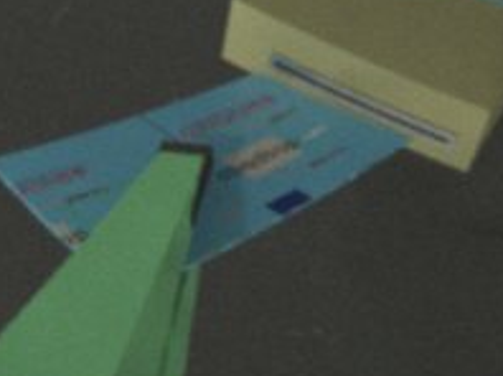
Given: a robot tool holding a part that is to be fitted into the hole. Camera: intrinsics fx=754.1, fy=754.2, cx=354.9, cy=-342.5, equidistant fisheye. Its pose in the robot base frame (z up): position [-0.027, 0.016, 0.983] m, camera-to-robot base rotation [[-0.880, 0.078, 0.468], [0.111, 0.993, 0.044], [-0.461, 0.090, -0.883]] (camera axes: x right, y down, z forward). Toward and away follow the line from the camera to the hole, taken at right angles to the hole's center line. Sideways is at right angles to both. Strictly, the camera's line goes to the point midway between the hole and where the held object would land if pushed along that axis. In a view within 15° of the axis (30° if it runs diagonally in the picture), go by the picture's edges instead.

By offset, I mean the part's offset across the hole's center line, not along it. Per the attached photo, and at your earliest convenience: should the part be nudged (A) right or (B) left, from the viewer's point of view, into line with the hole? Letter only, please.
A

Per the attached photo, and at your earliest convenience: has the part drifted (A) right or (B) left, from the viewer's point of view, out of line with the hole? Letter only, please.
B

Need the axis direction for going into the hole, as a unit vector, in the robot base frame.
[0.03, 0.11, -0.99]

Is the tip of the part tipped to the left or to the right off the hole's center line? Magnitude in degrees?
right, 13 degrees

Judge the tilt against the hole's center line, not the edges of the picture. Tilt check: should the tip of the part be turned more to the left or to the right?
left

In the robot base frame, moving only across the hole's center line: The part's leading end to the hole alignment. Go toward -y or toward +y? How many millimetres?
+y, 2.1 mm

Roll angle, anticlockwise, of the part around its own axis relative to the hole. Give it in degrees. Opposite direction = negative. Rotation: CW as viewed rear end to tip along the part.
13

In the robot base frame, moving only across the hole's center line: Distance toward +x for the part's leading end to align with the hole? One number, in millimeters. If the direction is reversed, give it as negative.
-4.9
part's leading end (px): (328, 105)
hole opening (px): (357, 102)
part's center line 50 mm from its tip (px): (183, 172)
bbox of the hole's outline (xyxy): [274, 60, 447, 143]
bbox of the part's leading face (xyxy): [262, 73, 406, 138]
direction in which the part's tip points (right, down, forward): [0.63, 0.09, 0.77]
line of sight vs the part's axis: 48 degrees
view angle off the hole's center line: 40 degrees
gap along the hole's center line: 7.3 mm
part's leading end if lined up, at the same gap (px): (345, 115)
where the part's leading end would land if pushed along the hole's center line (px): (341, 93)
